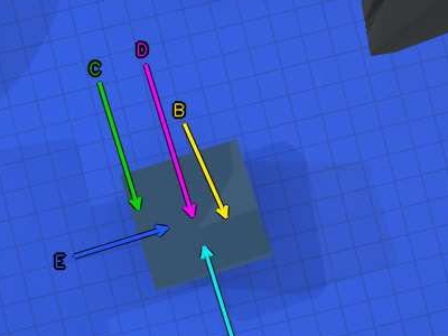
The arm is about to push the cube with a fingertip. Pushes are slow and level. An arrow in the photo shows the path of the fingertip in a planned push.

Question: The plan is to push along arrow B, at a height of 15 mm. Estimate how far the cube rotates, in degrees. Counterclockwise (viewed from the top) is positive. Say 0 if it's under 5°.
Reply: -28
